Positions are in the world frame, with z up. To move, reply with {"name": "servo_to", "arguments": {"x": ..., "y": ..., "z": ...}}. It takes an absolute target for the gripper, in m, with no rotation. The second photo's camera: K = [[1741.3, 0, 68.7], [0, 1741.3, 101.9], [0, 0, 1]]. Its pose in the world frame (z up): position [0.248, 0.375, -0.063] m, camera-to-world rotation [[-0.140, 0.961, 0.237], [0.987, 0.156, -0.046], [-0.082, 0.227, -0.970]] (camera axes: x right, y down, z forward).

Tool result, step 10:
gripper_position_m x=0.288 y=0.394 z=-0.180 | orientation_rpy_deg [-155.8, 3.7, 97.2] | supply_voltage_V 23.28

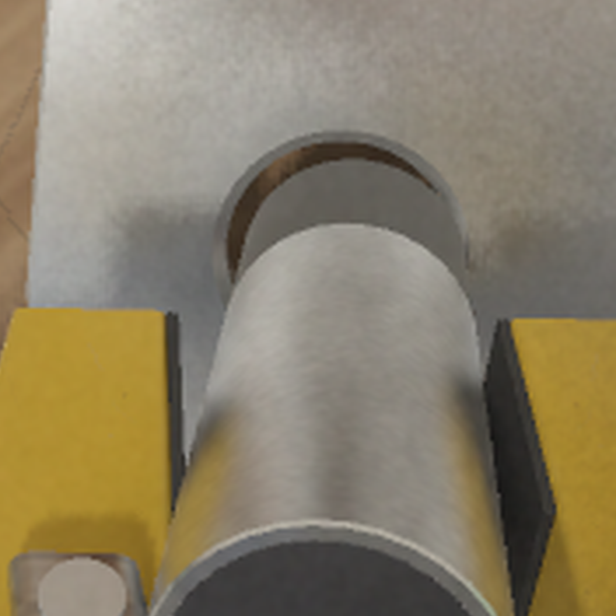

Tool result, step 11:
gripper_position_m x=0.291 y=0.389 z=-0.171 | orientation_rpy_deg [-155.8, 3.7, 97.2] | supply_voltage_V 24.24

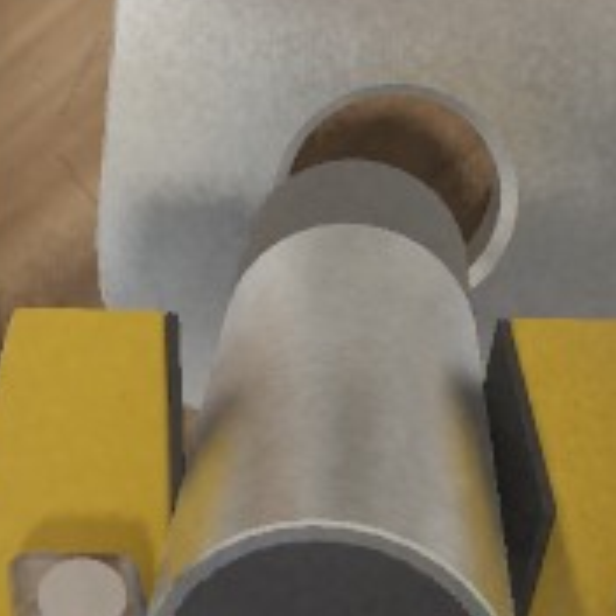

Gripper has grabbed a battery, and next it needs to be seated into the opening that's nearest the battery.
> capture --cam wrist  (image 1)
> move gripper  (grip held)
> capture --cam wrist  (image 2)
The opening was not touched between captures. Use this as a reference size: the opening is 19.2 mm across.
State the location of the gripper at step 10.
x=0.288 y=0.394 z=-0.180
